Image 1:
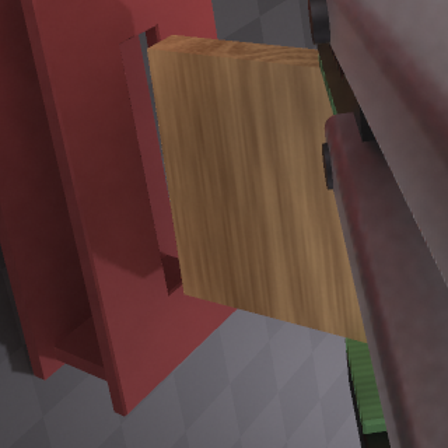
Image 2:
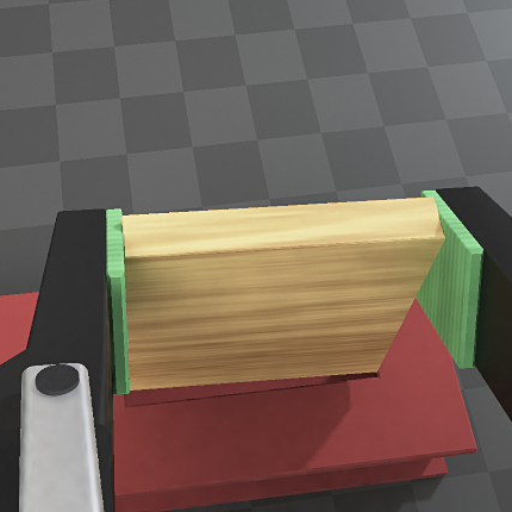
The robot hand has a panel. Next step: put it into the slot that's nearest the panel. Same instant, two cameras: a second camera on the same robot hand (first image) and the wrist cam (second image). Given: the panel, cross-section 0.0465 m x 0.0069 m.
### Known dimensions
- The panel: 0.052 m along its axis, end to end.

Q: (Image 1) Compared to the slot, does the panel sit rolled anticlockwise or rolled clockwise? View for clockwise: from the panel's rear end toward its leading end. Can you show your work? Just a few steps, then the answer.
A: Across its leading end, its midline runs from (158, 41) to (194, 283)
Matched to the slot, that would run from (155, 43) to (197, 280)
So it's rolled about 2° clockwise
=> Clockwise
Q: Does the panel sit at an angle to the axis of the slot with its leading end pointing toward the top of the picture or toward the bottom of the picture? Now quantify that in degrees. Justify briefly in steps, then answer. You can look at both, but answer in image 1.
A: Leading end at (177, 167)
30 mm back along its center line: (330, 196)
If it were straight, that would be at (322, 202)
The difference has a component of 7.8 px toward the top of the picture
At about 6.51 px/mm, that's 7.8 / 6.51 = 1.2 mm
Its rear end leans asin(1.2 / 30) = 2° that way, so its leading end points toward the bottom of the picture
=> Down, 2°
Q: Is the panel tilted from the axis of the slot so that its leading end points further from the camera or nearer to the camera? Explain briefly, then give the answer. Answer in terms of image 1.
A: Leading end at (177, 167)
30 mm back along its center line: (330, 196)
If it were straight, that would be at (322, 202)
The difference has a component of 7.1 px further from the camera
At about 3.24 px/mm, that's 7.1 / 3.24 = 2.2 mm
Its rear end leans asin(2.2 / 30) = 4° that way, so its leading end points nearer to the camera
=> Nearer
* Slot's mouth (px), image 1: (163, 163)
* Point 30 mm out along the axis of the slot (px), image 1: (304, 196)
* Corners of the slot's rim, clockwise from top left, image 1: (121, 44), (156, 26), (200, 267), (169, 293)
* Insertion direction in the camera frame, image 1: [-0.83, -0.08, 0.55]
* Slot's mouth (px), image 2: (250, 367)
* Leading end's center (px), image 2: (252, 363)
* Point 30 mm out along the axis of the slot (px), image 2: (266, 314)
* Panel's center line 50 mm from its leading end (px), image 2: (281, 234)
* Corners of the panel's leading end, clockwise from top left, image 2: (128, 354), (369, 337), (376, 372), (130, 390)
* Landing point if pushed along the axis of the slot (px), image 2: (250, 368)
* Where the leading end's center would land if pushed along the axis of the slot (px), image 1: (162, 164)
